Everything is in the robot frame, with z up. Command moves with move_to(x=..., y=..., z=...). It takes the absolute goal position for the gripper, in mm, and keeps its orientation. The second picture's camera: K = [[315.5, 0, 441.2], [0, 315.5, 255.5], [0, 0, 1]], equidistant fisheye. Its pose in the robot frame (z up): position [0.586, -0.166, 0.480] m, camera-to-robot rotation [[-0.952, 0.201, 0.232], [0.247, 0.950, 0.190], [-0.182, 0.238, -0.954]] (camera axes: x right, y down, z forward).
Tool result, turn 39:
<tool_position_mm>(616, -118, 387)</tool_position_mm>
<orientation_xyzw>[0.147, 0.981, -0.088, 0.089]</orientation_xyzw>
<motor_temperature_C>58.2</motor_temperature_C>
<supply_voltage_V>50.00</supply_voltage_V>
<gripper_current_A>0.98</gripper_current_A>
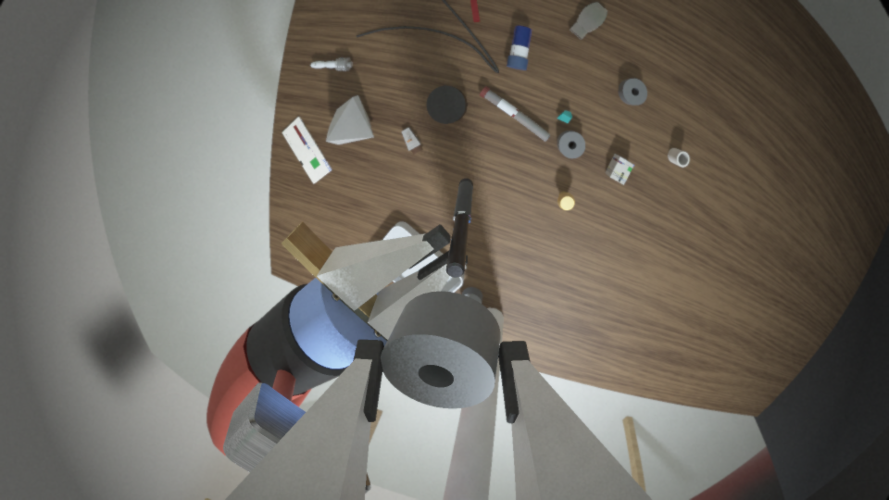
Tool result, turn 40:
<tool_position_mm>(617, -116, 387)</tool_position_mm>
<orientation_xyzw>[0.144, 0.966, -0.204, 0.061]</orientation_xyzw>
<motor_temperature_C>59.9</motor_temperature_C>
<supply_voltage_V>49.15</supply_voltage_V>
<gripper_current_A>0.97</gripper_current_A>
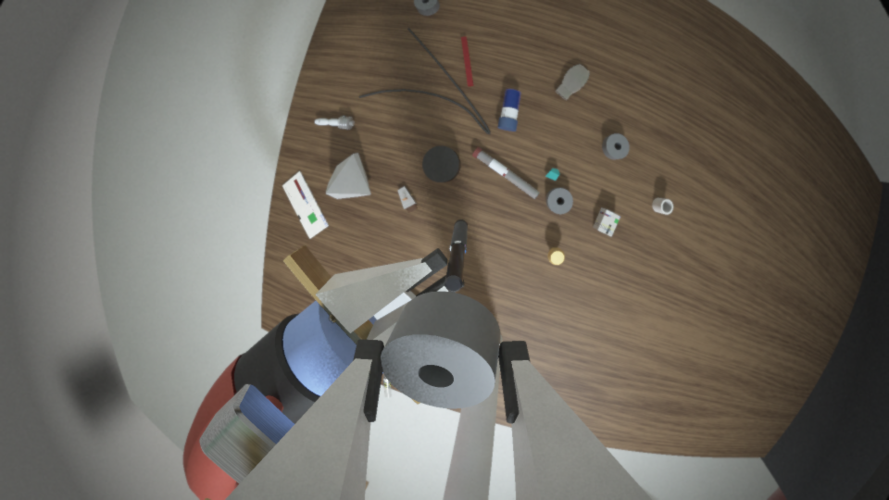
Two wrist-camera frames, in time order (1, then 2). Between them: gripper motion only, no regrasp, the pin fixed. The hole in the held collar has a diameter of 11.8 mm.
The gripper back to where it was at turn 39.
move_to(x=616, y=-118, z=387)
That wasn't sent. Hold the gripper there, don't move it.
move_to(x=617, y=-116, z=387)
